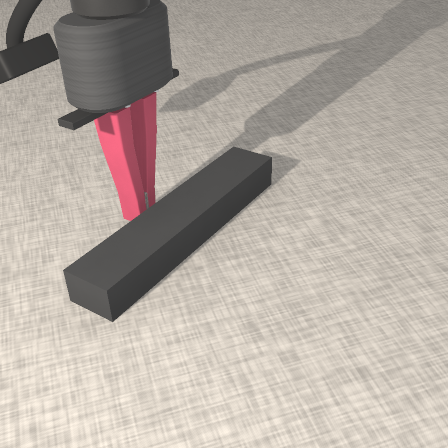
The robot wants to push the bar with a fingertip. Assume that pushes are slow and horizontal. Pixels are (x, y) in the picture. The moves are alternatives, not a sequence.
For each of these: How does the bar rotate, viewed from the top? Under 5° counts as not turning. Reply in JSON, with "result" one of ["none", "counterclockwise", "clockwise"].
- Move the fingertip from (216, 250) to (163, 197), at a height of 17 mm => {"result": "none"}
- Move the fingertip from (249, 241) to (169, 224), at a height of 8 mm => {"result": "none"}
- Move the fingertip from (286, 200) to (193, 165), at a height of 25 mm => {"result": "counterclockwise"}
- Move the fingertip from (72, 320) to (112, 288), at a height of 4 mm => {"result": "none"}
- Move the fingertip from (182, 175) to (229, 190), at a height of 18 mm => {"result": "clockwise"}
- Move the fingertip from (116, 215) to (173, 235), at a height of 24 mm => {"result": "counterclockwise"}
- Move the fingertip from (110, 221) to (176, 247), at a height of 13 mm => {"result": "counterclockwise"}
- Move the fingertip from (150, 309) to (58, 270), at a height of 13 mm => {"result": "clockwise"}
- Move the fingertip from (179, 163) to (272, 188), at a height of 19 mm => {"result": "clockwise"}
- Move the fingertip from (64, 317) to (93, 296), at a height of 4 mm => {"result": "none"}
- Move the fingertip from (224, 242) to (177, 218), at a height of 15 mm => {"result": "none"}
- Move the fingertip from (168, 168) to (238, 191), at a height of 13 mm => {"result": "clockwise"}
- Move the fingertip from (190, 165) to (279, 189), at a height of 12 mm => {"result": "clockwise"}
